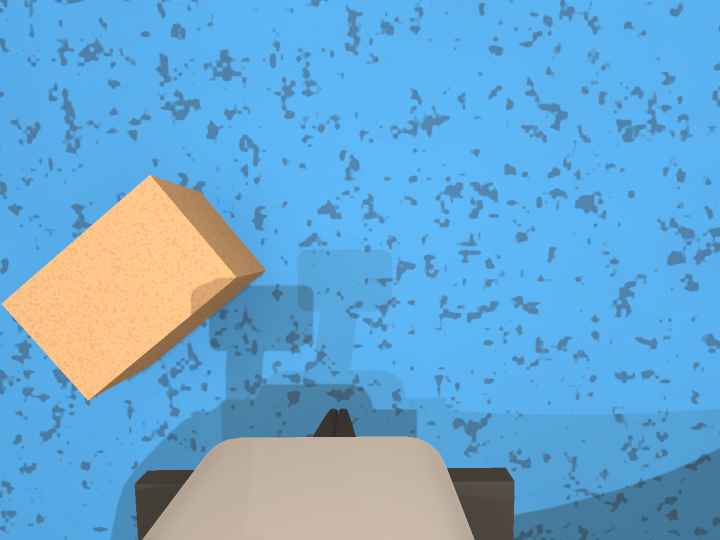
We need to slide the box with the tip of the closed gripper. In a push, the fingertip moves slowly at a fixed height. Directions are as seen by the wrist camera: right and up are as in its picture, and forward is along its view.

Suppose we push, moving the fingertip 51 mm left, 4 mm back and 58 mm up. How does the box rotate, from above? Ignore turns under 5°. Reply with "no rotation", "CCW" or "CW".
CCW
